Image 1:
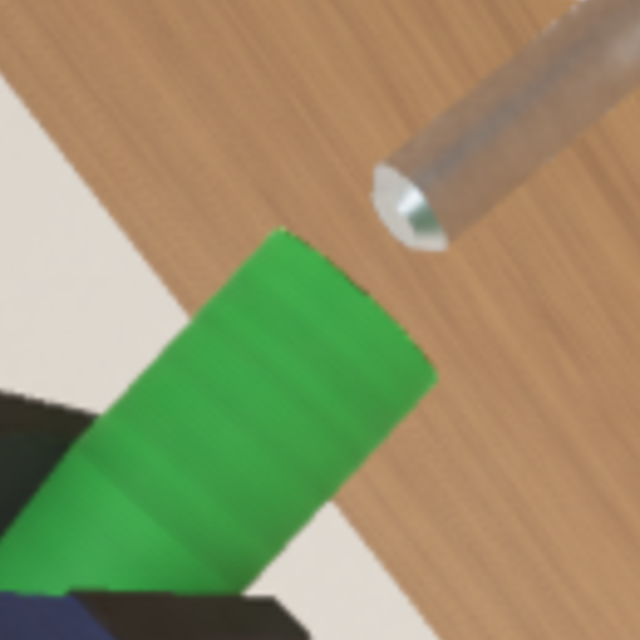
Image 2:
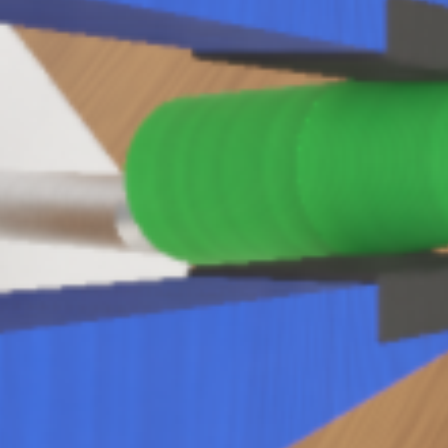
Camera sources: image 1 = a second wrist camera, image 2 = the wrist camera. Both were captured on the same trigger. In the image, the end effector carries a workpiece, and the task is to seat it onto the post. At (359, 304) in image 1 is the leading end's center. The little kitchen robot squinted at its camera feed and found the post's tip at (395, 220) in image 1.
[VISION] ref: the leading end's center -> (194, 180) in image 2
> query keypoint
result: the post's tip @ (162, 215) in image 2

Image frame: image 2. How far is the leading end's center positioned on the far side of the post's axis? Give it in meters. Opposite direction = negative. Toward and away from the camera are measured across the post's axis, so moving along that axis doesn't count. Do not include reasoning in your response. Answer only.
-0.0010
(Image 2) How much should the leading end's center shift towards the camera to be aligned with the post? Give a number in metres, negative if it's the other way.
-0.0010
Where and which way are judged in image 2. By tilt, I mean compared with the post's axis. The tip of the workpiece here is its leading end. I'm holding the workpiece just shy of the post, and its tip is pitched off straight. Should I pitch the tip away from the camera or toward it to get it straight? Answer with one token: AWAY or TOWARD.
AWAY
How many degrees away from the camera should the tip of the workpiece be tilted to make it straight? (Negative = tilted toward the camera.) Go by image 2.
10°
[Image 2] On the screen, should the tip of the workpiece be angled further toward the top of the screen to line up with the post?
Yes
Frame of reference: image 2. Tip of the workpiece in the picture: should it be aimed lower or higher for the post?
higher
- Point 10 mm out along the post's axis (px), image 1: (297, 300)
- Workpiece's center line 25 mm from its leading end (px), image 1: (131, 551)
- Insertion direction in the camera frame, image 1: [0.71, -0.66, 0.24]
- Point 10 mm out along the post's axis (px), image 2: (218, 218)
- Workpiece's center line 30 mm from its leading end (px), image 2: (433, 165)
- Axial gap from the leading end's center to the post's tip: 0.0071 m
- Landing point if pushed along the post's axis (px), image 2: (155, 178)
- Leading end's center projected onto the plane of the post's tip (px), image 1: (427, 247)
